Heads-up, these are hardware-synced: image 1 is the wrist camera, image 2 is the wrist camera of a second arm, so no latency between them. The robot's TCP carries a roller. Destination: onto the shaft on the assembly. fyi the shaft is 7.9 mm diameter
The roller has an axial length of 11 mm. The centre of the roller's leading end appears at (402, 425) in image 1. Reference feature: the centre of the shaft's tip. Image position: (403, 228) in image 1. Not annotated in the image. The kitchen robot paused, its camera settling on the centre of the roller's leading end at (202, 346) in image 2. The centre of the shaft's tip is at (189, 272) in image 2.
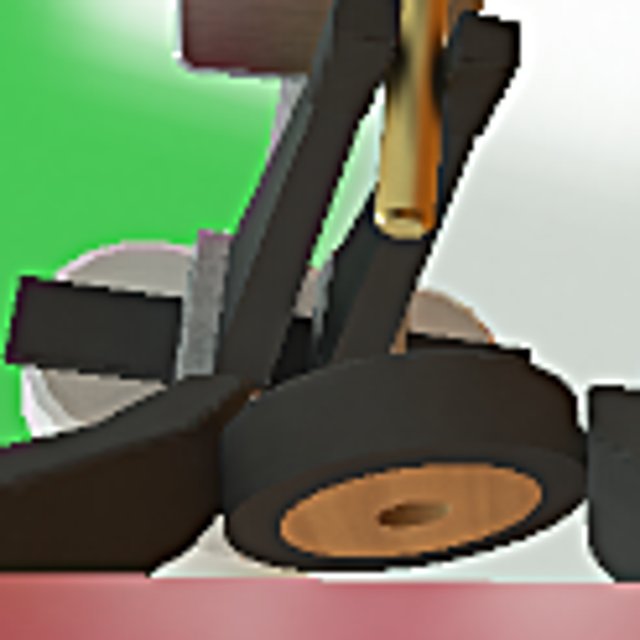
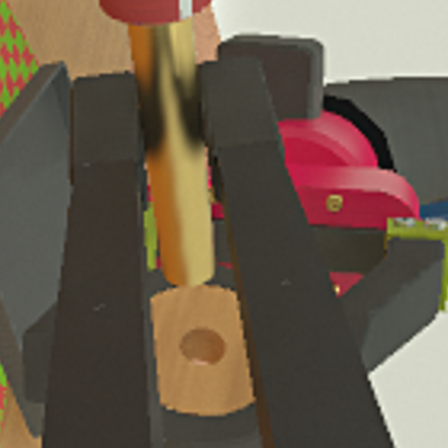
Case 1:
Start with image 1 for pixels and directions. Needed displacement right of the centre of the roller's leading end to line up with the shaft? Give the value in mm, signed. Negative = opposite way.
-1.6
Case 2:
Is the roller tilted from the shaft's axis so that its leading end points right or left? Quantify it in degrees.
Left, 10°
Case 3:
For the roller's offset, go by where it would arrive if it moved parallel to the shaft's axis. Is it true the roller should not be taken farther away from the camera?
No
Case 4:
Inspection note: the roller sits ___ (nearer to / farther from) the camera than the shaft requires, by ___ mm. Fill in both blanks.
Nearer to, 12.1 mm
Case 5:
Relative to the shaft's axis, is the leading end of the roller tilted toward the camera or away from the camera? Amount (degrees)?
Away, 5°
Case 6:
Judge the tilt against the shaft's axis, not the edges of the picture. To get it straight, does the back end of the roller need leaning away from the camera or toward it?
Away from the camera
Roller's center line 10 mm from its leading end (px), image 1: (412, 507)
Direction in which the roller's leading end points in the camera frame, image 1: [-0.19, -0.88, 0.43]
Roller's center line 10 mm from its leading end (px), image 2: (198, 376)
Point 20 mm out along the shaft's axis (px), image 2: (200, 359)
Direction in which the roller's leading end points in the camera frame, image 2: [0.08, -0.77, -0.64]
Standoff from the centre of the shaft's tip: 31.1 mm
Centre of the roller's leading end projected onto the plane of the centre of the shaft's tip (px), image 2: (188, 218)
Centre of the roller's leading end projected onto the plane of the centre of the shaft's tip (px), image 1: (419, 187)
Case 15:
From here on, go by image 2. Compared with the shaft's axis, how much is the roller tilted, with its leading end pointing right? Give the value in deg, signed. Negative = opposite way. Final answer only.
9
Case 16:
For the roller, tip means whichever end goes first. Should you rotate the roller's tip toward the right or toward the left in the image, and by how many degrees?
Toward the left, 9°
